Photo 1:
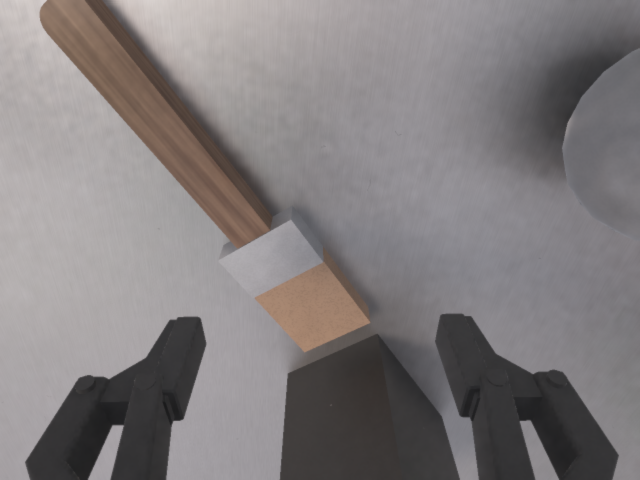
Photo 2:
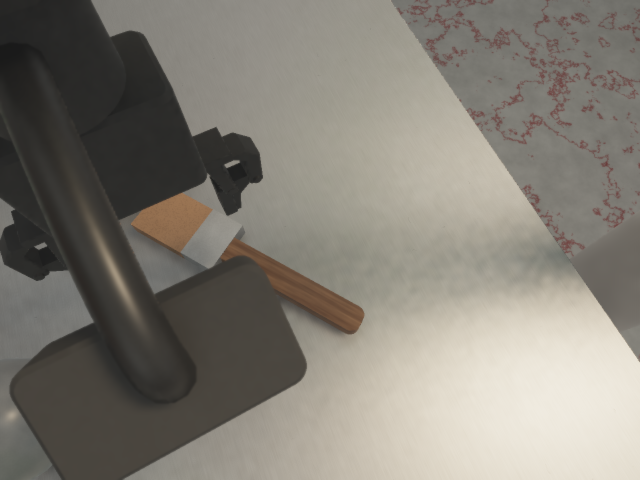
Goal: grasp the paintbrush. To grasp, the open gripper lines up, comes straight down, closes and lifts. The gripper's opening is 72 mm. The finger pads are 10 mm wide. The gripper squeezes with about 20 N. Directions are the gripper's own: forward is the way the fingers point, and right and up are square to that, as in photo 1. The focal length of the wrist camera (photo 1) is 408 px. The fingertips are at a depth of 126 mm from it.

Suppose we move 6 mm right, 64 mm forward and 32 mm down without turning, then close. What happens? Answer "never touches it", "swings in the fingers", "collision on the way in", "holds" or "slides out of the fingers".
collision on the way in

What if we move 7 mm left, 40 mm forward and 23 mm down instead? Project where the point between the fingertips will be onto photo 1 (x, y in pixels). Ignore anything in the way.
[303, 301]

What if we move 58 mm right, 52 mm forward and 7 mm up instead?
[461, 224]

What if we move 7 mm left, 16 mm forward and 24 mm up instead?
[297, 235]

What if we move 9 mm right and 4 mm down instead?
[348, 338]

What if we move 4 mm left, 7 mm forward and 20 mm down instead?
[310, 356]

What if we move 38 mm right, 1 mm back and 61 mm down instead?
[421, 444]

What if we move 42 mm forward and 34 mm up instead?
[318, 174]

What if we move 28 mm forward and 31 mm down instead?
[320, 335]
